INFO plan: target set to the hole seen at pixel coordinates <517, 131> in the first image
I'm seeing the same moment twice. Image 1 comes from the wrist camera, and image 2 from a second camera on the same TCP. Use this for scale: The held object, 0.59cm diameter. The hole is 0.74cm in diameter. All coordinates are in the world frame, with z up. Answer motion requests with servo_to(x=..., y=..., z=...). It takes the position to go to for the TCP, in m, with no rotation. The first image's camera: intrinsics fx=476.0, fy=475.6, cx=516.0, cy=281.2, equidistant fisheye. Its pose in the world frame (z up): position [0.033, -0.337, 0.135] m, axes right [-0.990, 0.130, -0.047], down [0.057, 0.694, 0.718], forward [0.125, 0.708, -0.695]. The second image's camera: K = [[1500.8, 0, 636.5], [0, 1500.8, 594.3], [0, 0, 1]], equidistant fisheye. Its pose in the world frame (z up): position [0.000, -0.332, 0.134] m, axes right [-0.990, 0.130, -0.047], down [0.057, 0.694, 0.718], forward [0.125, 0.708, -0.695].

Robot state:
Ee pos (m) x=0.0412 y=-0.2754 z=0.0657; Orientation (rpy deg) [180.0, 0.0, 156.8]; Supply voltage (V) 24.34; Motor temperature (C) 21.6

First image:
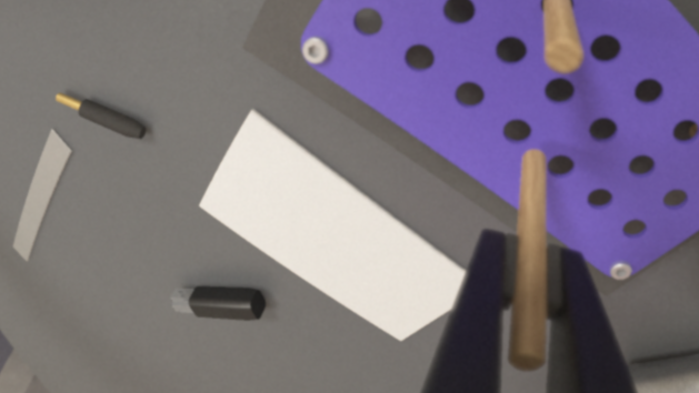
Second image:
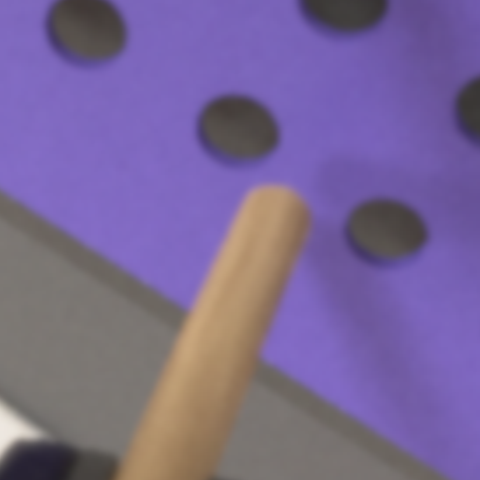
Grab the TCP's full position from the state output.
x=0.0412 y=-0.2754 z=0.0657
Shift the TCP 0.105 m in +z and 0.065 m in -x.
servo_to(x=-0.0238, y=-0.2754, z=0.1707)
